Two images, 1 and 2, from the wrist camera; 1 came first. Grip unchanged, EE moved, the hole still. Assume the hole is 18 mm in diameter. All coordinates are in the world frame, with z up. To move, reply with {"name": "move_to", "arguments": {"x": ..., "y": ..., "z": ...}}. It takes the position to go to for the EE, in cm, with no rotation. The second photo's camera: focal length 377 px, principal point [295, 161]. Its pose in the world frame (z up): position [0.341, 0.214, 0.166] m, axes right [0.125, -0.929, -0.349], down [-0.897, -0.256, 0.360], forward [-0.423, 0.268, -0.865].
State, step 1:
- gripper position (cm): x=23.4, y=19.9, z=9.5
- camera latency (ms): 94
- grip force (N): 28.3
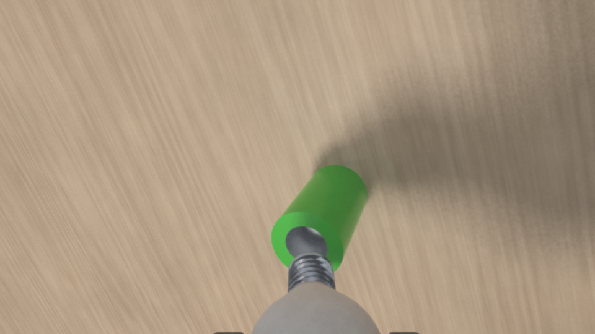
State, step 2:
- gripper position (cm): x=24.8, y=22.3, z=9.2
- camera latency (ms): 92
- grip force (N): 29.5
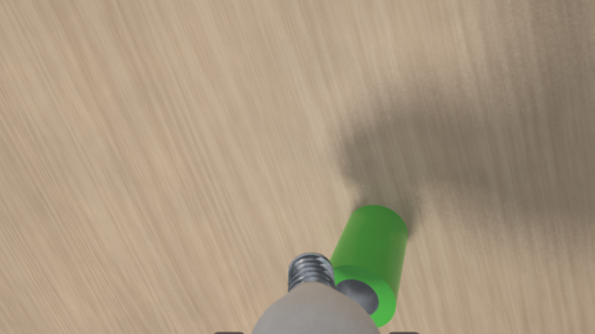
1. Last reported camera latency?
92 ms

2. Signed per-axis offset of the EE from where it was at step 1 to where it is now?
x=1.4, y=2.4, z=-0.3

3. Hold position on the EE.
{"name": "move_to", "arguments": {"x": 24.8, "y": 22.3, "z": 9.2}}
